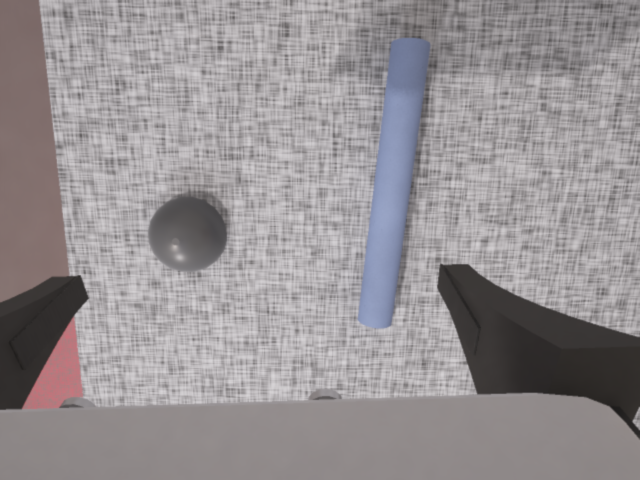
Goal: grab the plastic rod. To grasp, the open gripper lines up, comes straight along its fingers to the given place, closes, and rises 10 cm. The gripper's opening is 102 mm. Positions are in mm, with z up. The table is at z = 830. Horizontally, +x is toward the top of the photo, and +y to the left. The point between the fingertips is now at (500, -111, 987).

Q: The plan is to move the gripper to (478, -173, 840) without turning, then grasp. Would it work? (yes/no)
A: yes

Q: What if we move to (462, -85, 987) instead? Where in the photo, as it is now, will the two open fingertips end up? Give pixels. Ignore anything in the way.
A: (16, 407) and (348, 396)

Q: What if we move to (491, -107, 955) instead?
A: (127, 283) and (398, 275)

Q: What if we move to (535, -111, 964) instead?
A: (114, 164) and (422, 155)

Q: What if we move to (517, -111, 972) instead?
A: (106, 220) and (426, 210)

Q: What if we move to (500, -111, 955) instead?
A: (136, 259) and (411, 250)

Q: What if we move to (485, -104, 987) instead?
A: (69, 335) and (413, 324)
